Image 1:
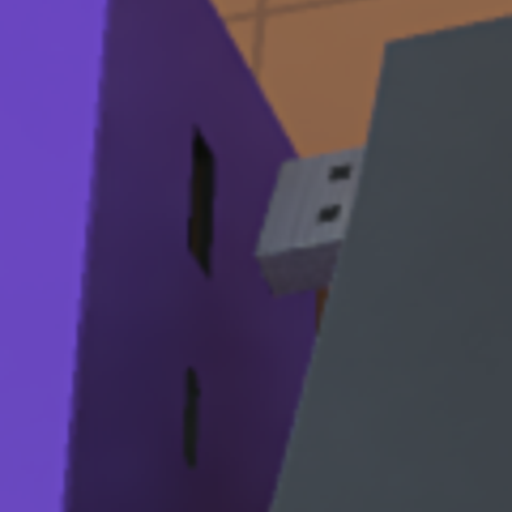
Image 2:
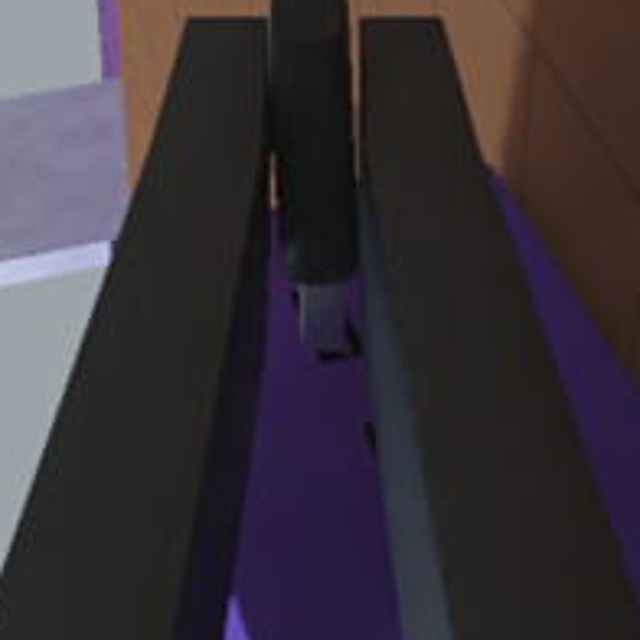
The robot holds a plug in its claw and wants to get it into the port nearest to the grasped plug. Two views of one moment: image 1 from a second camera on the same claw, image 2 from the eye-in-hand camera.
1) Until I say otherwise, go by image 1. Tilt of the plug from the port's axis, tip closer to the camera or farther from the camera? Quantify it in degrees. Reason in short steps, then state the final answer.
If it were straight, the plug would be seen about 74° from end-on
It's seen about 70° from end-on
Its back end leans 74 - 70 = 4° closer to the camera, so its tip points farther from the camera
Answer: farther, 4 degrees
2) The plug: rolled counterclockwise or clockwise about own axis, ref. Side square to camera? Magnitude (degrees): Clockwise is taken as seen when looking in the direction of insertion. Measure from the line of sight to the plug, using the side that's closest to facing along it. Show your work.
Across its tip, its midline runs from [266, 206] to [286, 250]
Square to the camera, that would run from [271, 200] to [282, 256]
So it's rolled about 35° counterclockwise
Answer: counterclockwise, 35 degrees
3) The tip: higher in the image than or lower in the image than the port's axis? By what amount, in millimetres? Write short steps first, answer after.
Tip at [276, 228], port at [202, 201]
Gap along the axis ≈ 7.3 mm
Pushed straight in, it lands at [189, 246]
Its miss has a component of 41.5 px down in the image
Scale that way ≈ 12.48 px/mm
Offset = 41.5 / 12.48 = 3.3 mm
Answer: lower, 3.3 mm
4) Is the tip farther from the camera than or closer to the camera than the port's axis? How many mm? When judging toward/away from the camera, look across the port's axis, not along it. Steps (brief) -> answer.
Image 1: tip at [276, 228], port at [202, 201]
Image 2: tip at [324, 311], port at [326, 322]
Let g be the gap along the axis, d the offset away from image 1's camera, and s the offset downward in image 1
s ≈ 3.3 mm
In image 1 it looks 5.3 mm out along the axis: 0.95 g + 0.3 d = 5.3
In image 2 it looks -0.2 mm across the axis (right is positive): 0.56 d + 0.83 s = -0.2
Solving: g = 7.2 mm, d = -5.2 mm
Answer: closer, 5.2 mm
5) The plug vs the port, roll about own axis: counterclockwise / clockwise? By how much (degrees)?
clockwise, 17 degrees
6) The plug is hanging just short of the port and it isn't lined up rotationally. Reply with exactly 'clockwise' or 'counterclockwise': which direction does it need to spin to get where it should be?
counterclockwise
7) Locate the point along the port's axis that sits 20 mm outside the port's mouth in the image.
[437, 152]
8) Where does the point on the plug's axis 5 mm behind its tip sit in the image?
[336, 217]
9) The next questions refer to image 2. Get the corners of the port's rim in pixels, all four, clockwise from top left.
[288, 291], [331, 282], [367, 354], [321, 364]
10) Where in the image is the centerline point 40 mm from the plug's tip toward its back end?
[307, 15]
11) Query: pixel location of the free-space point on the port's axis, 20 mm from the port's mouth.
[325, 182]
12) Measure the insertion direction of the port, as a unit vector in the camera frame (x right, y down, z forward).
[0.01, 0.85, 0.53]
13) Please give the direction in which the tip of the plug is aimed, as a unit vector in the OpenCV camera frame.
[0.04, 0.81, 0.59]
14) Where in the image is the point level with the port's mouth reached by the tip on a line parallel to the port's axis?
[325, 361]
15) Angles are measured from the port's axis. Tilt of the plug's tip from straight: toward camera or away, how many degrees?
Away, 4°
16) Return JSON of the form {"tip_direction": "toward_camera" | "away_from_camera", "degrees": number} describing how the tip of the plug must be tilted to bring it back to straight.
{"tip_direction": "toward_camera", "degrees": 4}
